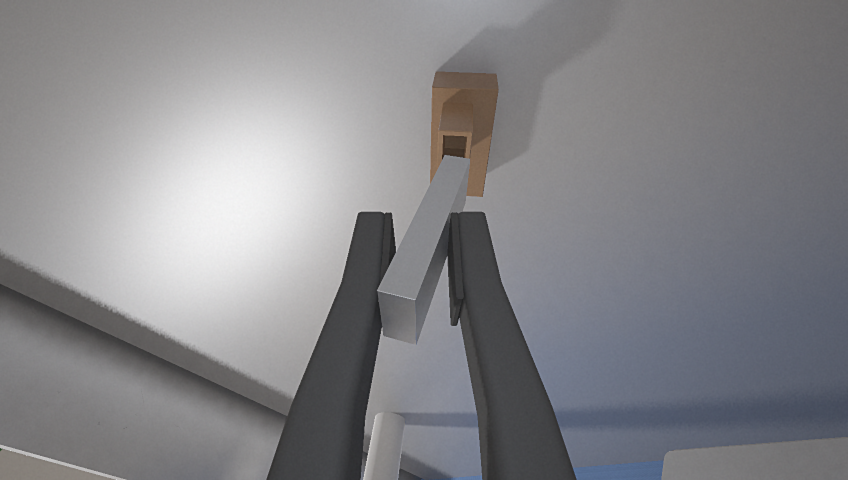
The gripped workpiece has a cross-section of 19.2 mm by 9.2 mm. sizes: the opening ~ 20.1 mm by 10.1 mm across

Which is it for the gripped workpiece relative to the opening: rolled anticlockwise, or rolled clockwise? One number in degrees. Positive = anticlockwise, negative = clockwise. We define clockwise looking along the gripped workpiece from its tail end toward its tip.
0
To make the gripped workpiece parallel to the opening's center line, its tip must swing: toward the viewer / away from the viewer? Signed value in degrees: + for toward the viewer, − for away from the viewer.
0
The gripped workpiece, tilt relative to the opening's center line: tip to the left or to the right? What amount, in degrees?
right, 11 deg
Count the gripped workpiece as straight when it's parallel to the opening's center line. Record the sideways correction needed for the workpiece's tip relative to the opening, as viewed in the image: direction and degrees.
Left, 11°
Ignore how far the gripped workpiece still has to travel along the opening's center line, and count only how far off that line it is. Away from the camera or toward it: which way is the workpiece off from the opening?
toward
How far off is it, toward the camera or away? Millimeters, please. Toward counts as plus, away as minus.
+5.8 mm
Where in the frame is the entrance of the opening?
(453, 157)
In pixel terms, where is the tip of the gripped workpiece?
(455, 179)
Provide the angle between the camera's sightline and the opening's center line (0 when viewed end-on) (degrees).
30 deg
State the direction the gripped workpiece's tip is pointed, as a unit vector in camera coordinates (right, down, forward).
[0.29, -0.65, 0.70]
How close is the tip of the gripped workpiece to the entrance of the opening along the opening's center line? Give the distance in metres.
0.0264 m
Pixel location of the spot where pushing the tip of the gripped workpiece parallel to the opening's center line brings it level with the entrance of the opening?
(457, 145)
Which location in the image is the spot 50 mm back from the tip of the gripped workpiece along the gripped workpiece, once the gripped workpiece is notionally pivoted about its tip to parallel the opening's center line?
(448, 284)
